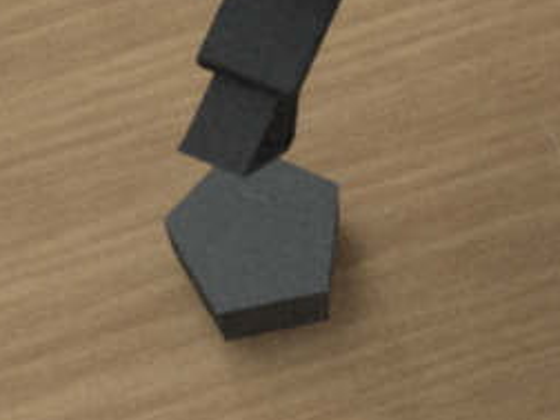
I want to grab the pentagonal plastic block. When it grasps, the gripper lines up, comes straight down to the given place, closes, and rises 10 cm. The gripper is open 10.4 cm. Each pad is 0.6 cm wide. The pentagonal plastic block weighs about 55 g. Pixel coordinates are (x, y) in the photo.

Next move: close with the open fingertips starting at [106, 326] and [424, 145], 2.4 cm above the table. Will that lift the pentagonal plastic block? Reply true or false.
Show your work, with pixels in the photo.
Way in: clear.
The fingers overlap it by 1.4 cm from their tips.
Width at the pads: 4.6 cm
Once gripped, the pads press on it head-on.
Weight: about 55 g
Center of mass: [259, 246], 0.4 cm horizontally from the middle of where it's gripped
The pads can hold that.
Answer: true
